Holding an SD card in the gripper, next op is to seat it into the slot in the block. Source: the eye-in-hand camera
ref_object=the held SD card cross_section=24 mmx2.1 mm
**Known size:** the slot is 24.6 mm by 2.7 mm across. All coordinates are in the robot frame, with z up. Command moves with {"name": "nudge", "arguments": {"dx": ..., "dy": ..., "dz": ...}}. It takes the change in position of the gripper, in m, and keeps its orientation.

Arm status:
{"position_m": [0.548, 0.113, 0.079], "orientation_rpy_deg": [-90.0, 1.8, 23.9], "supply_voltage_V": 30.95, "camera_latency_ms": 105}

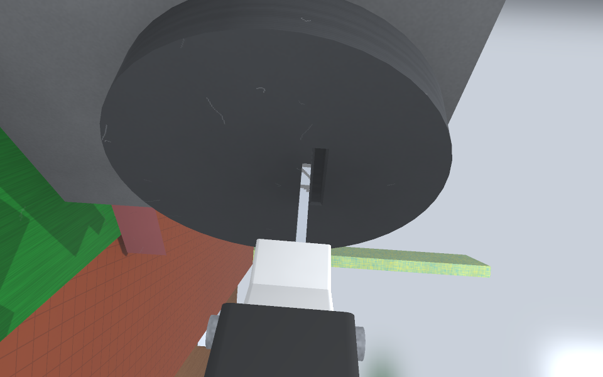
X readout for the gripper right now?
0.548 m
